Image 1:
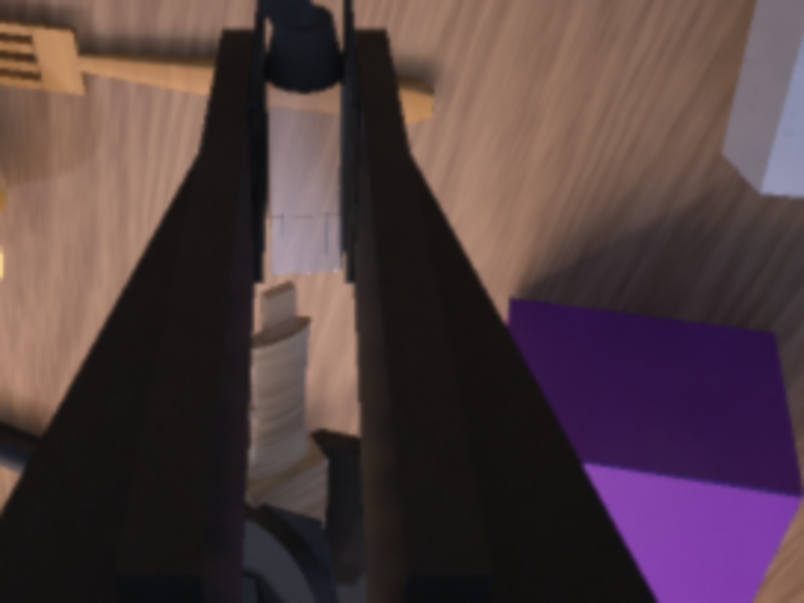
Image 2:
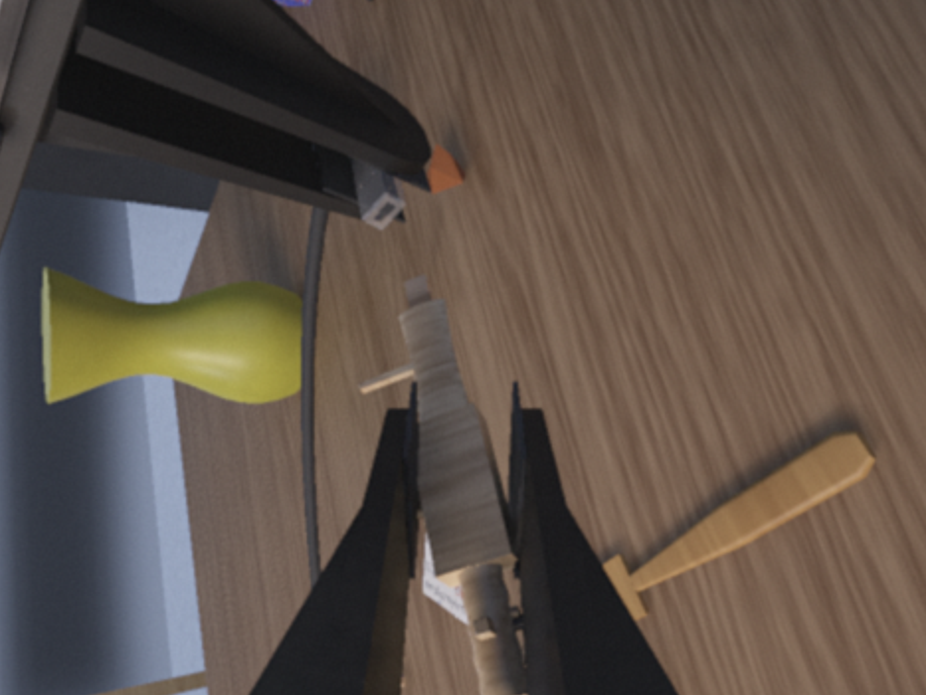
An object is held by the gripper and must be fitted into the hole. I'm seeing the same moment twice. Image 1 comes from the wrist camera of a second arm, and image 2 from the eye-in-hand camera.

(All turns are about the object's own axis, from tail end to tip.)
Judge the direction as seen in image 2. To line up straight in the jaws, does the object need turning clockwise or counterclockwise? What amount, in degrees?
20° clockwise

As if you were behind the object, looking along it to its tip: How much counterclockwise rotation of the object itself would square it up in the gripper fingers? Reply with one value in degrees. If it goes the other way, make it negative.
-20

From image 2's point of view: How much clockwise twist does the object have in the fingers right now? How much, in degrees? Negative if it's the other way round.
-20

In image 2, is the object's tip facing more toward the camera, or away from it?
away
